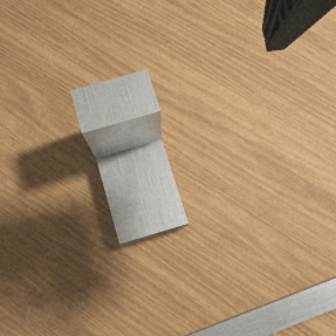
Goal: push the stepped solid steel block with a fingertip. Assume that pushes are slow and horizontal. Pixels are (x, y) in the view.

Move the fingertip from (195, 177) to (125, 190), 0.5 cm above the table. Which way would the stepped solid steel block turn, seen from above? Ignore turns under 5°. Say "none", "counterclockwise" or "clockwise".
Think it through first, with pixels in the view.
In the view, it goes mostly left.
The center of mass is at (127, 143). Projected to the push's height, it's at (129, 151).
The push's line passes below the center of mass.
Pushing left, below the center of mass, turns it clockwise.
Answer: clockwise
